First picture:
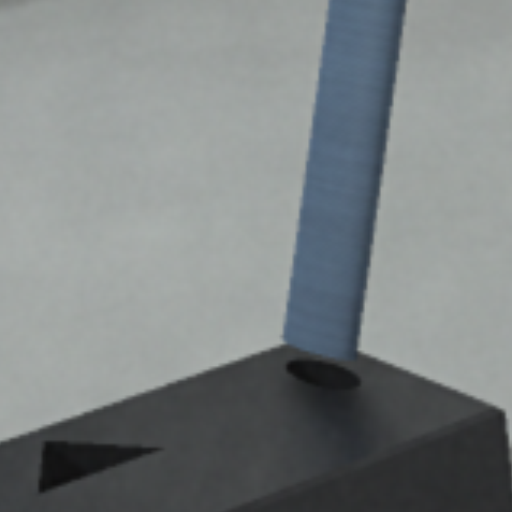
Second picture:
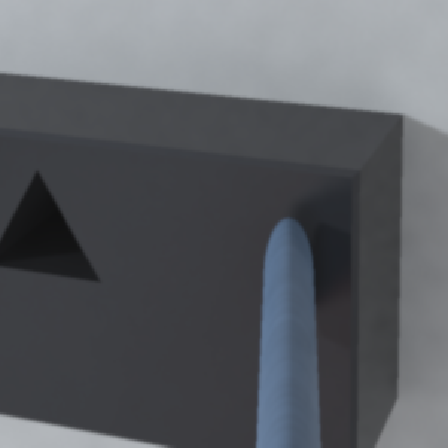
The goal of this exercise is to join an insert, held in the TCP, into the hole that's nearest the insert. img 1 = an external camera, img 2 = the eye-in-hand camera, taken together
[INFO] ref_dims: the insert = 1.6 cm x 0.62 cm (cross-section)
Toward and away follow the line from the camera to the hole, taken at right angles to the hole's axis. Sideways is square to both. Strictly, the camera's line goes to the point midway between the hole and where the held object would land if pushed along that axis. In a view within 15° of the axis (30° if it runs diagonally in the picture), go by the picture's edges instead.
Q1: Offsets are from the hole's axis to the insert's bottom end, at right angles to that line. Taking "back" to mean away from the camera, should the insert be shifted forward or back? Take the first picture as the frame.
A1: forward

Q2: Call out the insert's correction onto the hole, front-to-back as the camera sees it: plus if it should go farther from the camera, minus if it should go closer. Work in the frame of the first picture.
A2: -1.6 mm

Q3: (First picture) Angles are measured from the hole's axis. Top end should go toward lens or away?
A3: toward

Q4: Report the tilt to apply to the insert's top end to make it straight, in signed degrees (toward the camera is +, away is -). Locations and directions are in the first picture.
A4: +11°

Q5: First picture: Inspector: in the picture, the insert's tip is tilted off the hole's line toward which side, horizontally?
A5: Left

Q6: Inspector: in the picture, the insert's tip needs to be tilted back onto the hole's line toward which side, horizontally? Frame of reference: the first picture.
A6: Right
